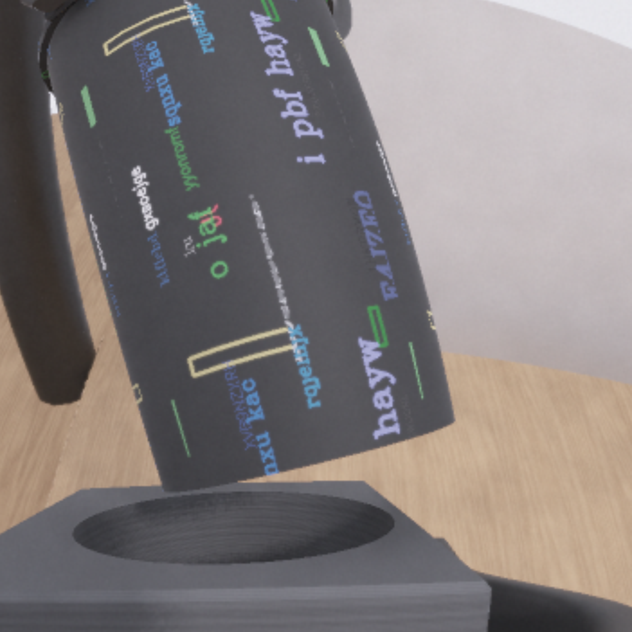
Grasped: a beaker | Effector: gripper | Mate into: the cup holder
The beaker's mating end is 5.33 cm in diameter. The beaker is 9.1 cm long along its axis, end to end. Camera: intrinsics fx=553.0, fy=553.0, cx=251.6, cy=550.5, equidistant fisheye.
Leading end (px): (308, 450)
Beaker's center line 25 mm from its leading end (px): (272, 316)
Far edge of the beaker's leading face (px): (300, 443)
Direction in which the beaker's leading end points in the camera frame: [0.25, 0.94, 0.22]
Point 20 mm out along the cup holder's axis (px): (229, 414)
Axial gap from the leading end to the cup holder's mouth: 13 mm
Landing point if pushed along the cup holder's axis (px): (308, 523)
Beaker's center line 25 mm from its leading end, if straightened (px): (305, 311)
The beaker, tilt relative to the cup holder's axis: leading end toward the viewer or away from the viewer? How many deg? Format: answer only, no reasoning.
2° toward
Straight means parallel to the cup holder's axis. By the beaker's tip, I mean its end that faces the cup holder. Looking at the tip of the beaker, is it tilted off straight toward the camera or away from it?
Toward
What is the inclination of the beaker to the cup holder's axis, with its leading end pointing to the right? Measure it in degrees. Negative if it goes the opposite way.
13
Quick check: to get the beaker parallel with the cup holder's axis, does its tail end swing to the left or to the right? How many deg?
13° right
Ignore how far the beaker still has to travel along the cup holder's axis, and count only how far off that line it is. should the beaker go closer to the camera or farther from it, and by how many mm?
farther from the camera, 6 mm
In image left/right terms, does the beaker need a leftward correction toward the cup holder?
Yes
